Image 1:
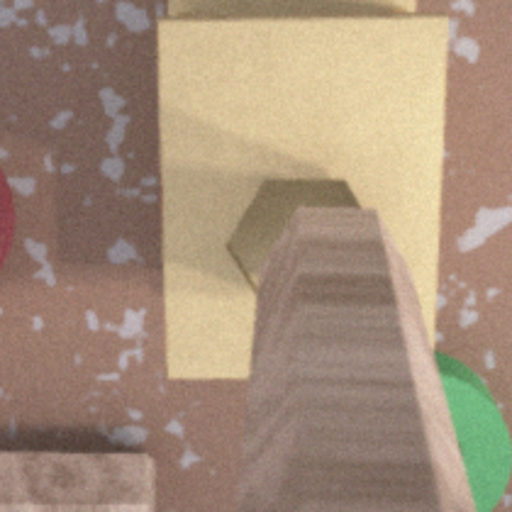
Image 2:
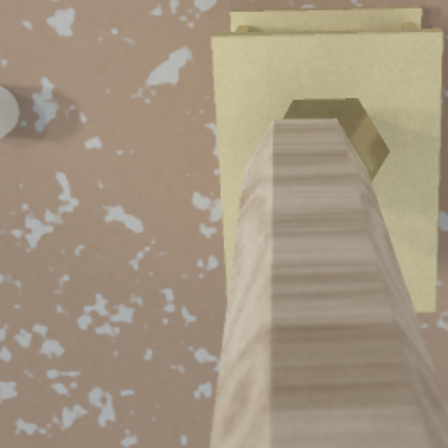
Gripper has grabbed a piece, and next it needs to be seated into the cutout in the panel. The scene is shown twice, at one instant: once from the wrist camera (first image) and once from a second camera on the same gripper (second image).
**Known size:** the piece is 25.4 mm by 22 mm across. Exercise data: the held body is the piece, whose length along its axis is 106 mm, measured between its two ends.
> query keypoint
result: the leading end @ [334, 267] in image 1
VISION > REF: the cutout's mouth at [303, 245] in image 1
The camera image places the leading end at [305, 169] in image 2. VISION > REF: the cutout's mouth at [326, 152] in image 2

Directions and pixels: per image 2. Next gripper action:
Swing the piece's tail end 3° left, pivoting on its leading end. Shift the piece 0.45 cm right. Then guide it straight in.
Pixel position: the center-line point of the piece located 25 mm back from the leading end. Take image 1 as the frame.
[339, 324]
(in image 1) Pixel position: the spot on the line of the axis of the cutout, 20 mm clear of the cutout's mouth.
[310, 284]
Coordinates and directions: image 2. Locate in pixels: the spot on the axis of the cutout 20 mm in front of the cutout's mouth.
[327, 183]
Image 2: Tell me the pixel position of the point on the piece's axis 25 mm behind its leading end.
[310, 214]
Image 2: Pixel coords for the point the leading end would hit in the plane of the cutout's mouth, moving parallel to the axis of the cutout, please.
[306, 152]
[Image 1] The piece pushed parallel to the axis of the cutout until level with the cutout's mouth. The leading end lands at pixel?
[329, 246]
